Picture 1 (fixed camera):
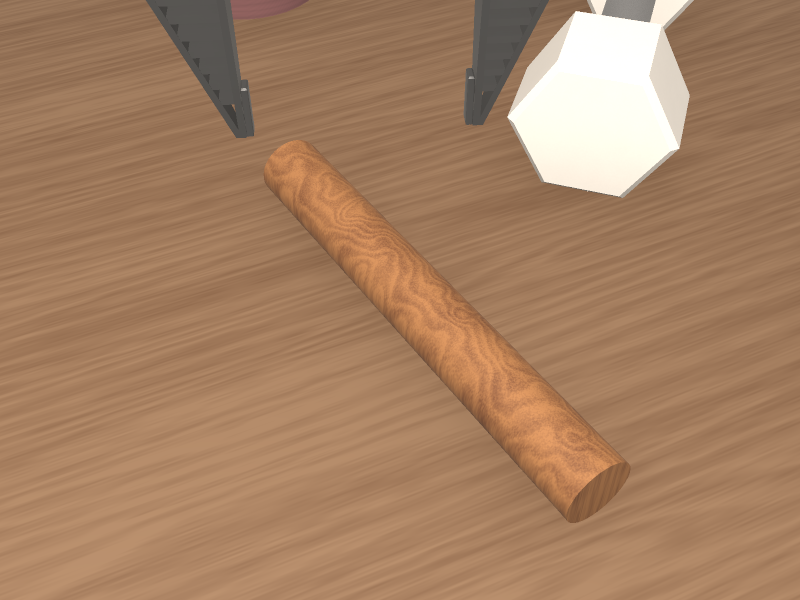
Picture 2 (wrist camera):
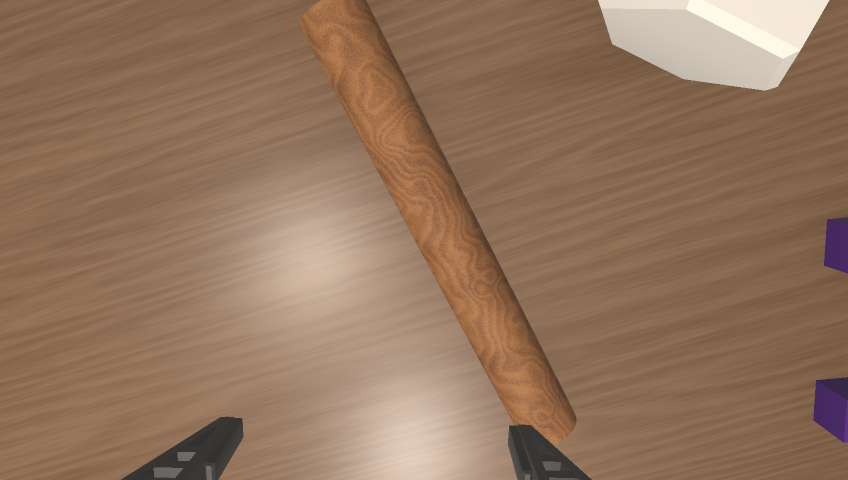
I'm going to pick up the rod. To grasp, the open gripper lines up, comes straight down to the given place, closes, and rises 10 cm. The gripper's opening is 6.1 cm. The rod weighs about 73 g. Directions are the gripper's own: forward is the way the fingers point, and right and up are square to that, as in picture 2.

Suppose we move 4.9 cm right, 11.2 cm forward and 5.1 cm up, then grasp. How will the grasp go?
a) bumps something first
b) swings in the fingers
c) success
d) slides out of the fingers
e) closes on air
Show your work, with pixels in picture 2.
Open fingertips: (445, 172) and (586, 177)
Their height above the table: 0.7 cm
Way in: a finger hits the rod at (434, 182).
Answer: a

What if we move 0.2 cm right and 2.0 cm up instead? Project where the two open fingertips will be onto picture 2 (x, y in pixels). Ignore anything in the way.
(248, 347) and (523, 355)
